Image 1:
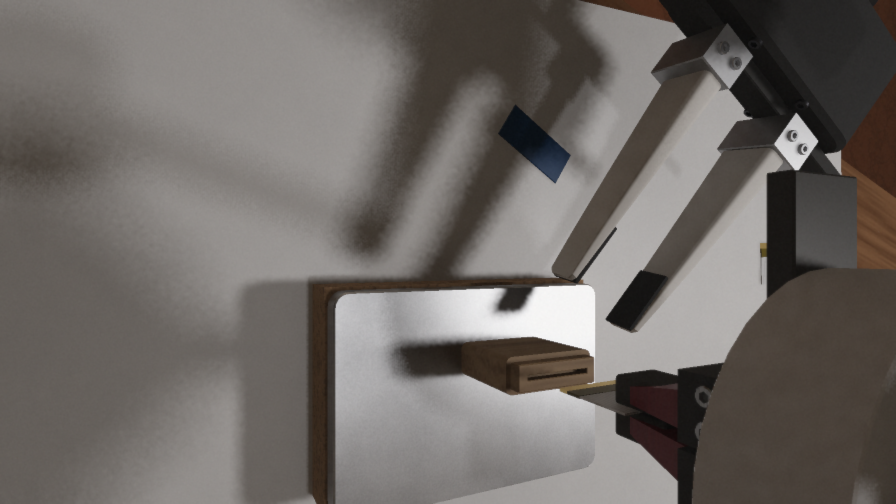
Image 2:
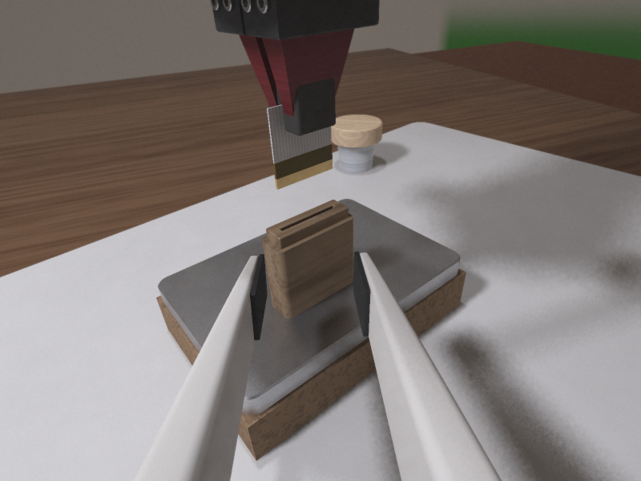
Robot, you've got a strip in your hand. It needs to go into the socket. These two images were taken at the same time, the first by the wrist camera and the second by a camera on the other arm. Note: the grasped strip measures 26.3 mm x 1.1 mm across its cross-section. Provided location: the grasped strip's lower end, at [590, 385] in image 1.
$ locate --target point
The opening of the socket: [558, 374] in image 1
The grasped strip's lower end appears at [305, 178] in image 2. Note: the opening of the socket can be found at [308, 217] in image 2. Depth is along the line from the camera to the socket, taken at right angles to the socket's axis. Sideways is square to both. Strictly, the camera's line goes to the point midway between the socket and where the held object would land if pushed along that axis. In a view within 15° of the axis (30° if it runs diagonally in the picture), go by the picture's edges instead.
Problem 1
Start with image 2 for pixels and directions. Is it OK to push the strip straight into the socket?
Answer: Yes. It's lined up and straight, so push it straight in.
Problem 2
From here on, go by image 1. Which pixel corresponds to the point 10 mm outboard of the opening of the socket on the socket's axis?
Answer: [576, 380]
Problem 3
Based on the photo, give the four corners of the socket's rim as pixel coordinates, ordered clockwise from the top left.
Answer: [527, 375], [586, 368], [586, 373], [527, 380]
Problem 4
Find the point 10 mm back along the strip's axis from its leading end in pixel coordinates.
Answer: [611, 392]
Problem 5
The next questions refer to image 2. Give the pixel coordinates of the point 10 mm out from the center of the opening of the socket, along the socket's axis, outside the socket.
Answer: [306, 195]
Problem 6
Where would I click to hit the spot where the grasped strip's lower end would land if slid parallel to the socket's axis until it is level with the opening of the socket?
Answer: [308, 217]
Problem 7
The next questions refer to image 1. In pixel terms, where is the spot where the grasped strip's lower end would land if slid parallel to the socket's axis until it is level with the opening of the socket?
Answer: [558, 374]
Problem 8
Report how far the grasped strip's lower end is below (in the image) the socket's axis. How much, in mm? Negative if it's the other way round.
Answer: 0
